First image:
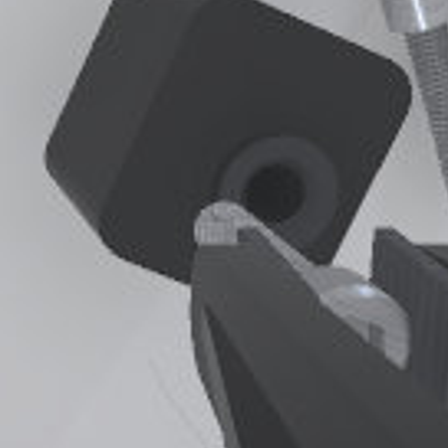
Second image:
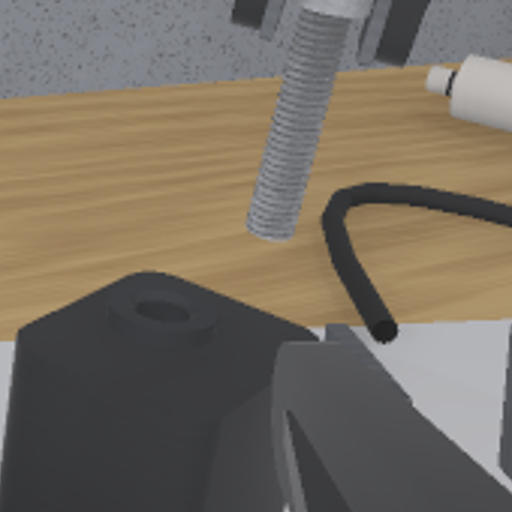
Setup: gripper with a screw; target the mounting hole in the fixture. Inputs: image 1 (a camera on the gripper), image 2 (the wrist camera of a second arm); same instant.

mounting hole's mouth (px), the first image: [278, 196]
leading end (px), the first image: [222, 228]
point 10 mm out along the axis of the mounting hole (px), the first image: [305, 214]
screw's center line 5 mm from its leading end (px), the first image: [232, 238]
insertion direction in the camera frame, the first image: [-0.10, -0.21, 0.97]
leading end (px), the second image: [268, 231]
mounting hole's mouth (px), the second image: [163, 305]
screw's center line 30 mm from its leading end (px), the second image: [315, 53]
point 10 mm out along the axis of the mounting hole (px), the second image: [172, 251]
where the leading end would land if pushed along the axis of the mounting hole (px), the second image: [250, 325]
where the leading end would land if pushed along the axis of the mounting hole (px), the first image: [184, 196]

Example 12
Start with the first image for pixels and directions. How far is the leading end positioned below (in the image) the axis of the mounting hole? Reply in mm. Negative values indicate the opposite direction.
-0.4

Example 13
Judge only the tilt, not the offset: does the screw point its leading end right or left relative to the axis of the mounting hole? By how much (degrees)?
right, 3°

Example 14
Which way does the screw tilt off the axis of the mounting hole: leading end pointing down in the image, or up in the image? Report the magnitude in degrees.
down, 2°

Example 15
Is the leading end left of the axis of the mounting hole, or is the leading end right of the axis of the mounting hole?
left

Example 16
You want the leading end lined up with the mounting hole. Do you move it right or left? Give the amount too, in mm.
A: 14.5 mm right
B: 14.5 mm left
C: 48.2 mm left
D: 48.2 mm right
A

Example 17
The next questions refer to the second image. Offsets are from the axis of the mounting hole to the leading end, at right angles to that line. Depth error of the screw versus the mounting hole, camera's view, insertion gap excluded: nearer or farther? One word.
nearer

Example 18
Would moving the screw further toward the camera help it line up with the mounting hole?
No

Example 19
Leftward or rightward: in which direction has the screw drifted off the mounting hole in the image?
Rightward

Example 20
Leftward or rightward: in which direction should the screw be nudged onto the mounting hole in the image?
Leftward
